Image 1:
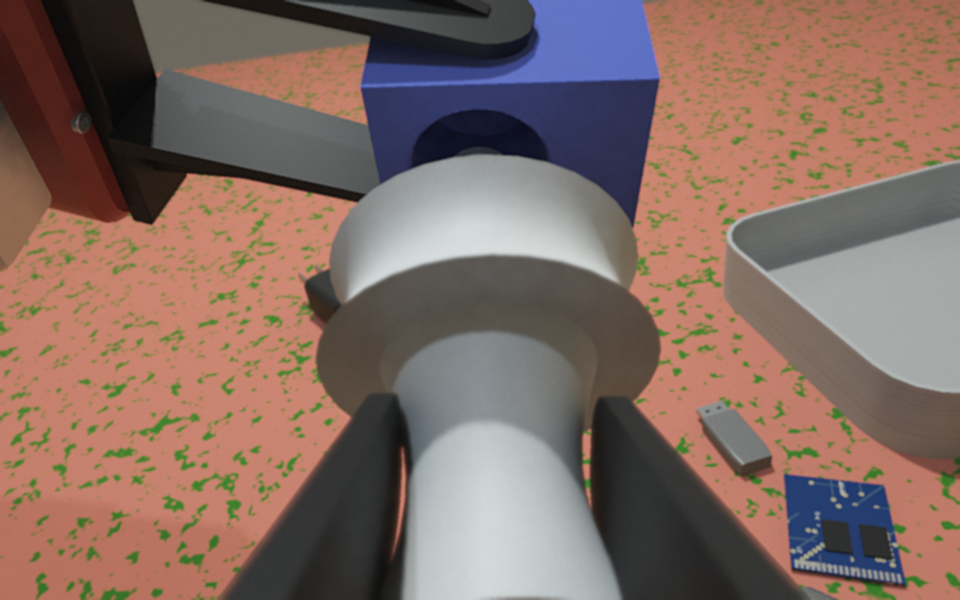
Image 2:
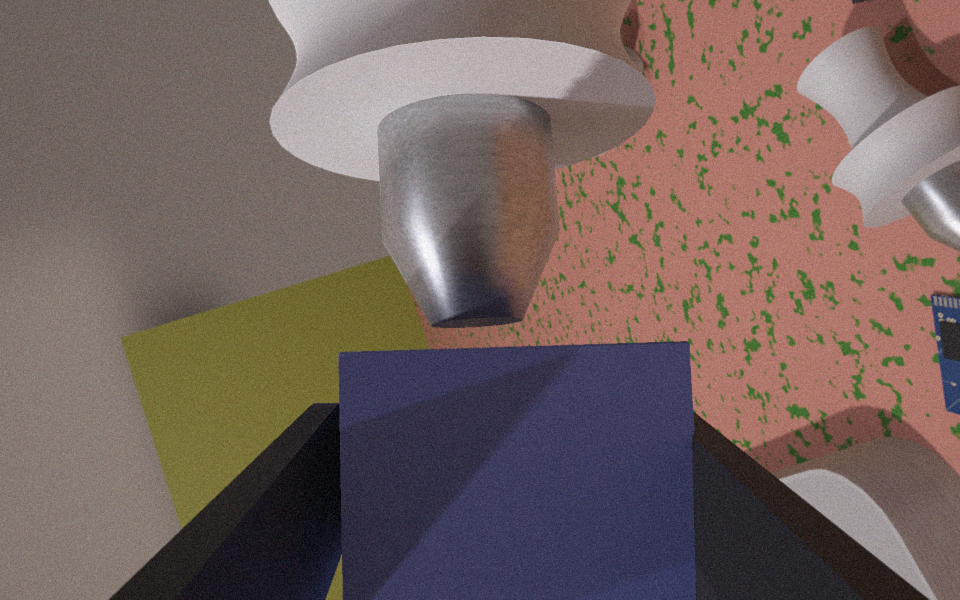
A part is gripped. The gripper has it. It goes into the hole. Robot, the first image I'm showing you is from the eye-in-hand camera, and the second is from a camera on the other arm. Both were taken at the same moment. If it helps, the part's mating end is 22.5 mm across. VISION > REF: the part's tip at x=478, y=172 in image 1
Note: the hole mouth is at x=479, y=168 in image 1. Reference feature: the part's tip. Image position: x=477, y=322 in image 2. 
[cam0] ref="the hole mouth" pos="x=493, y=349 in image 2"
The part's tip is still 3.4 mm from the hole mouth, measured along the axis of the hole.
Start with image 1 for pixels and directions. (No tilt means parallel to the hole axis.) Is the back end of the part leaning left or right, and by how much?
Right, 3°
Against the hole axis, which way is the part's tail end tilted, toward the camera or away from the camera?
toward
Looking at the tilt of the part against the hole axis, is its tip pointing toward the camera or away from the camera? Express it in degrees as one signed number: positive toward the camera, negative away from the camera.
-2
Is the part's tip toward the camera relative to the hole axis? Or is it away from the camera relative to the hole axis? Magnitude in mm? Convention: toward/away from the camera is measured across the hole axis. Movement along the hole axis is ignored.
toward, 2 mm
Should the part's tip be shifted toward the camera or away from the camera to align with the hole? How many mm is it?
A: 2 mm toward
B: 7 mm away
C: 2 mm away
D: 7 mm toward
C
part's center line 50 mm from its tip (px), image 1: x=491, y=410
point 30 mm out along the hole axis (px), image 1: x=476, y=293
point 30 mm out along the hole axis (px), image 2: x=485, y=116
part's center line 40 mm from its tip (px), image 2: x=457, y=23
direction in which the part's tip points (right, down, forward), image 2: [0.07, 0.99, -0.13]
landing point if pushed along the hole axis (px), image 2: x=477, y=349
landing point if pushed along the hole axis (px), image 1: x=479, y=160
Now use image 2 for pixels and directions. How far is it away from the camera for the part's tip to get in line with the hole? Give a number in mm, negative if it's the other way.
0
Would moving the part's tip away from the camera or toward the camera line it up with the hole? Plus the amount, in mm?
0 mm
